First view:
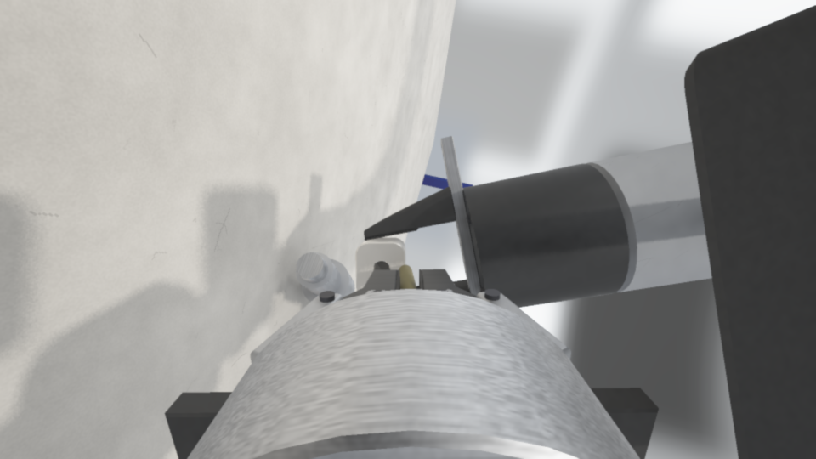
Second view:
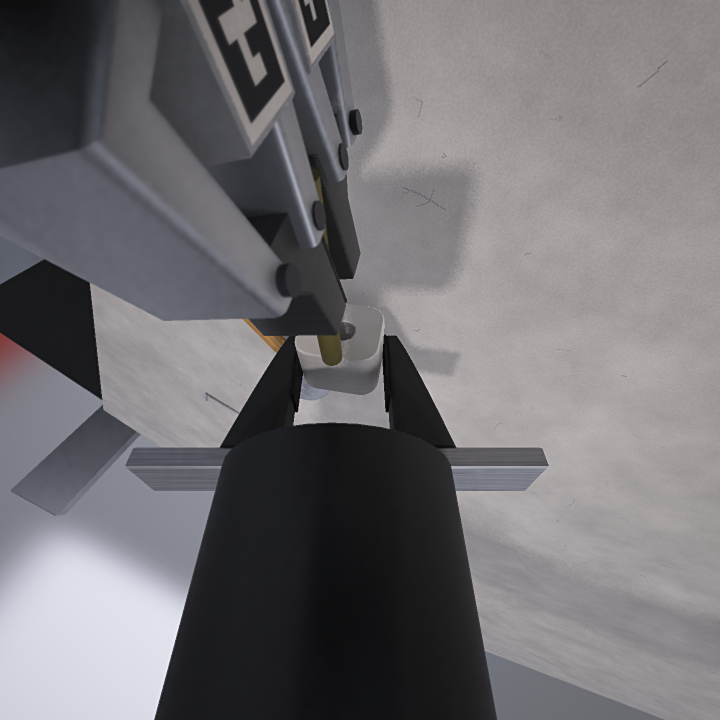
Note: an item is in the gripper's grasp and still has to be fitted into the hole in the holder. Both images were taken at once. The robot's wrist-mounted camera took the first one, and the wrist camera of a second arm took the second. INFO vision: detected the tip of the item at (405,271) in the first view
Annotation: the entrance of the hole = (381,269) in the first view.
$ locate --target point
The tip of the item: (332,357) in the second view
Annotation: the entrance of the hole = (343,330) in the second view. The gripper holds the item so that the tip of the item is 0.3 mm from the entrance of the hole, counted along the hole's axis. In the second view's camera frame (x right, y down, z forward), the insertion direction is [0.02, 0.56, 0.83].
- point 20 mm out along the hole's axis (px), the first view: (377,279)
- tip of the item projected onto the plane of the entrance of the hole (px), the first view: (405,271)

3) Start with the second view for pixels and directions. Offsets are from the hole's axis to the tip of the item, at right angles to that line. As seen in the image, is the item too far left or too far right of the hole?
Too far left

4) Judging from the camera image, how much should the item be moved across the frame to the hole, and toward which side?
4.5 mm toward the right
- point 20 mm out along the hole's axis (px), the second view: (339,285)

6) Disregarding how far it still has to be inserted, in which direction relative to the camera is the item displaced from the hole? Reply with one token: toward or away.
toward
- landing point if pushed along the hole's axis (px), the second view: (332,357)

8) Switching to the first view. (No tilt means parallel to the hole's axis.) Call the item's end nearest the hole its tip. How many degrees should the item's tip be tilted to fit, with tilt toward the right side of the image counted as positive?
3°

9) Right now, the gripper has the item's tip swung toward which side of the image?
Left
